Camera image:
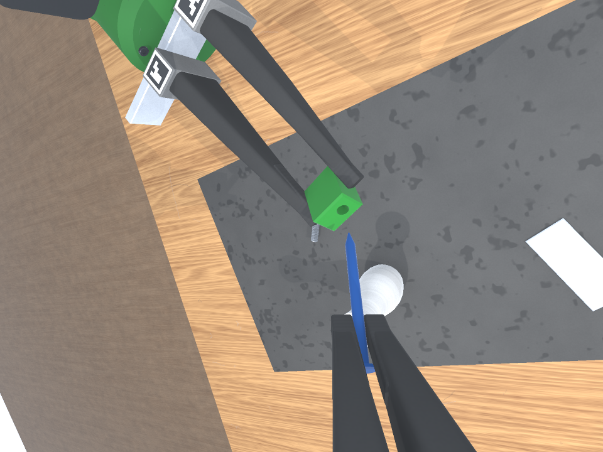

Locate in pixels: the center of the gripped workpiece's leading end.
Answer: (348, 232)
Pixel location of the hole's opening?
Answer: (342, 210)
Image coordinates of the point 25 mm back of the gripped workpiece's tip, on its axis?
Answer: (354, 285)
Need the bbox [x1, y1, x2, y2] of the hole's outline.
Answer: [336, 205, 349, 214]
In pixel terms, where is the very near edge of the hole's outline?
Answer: (341, 205)
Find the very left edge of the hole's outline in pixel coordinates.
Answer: (336, 212)
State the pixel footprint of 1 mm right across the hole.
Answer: 2.3
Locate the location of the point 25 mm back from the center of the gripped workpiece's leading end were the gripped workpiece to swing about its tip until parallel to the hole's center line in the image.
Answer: (367, 280)
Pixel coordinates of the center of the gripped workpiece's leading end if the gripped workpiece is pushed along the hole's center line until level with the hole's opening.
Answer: (341, 215)
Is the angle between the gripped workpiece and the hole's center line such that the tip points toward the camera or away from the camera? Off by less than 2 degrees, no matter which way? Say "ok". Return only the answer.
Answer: Toward
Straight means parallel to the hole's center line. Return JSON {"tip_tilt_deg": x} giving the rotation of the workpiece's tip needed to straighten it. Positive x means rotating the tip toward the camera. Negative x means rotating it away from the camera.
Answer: {"tip_tilt_deg": -3}
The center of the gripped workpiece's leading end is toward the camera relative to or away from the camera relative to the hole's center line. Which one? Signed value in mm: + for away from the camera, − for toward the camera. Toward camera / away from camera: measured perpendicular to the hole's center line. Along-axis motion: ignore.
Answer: 3
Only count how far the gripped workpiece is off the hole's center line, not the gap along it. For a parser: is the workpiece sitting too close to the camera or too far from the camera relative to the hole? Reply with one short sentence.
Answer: It is too far from the camera.
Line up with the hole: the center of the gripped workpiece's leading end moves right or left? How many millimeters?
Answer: 1 mm right
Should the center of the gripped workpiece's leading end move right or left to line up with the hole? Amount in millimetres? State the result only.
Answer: 1 mm right
